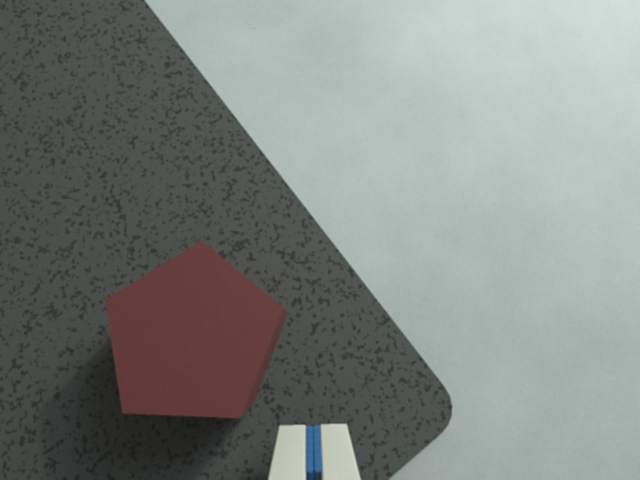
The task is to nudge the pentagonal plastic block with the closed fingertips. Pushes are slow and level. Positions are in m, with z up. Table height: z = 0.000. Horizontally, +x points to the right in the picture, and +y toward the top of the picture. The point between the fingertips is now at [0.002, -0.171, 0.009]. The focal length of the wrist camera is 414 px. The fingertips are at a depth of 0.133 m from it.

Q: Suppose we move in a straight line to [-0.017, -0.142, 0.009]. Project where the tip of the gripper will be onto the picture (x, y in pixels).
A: [257, 350]

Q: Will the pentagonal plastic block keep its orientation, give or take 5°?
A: No.

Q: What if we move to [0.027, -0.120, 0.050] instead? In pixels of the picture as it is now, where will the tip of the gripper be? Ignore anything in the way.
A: [411, 267]

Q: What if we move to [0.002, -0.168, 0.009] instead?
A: [311, 433]
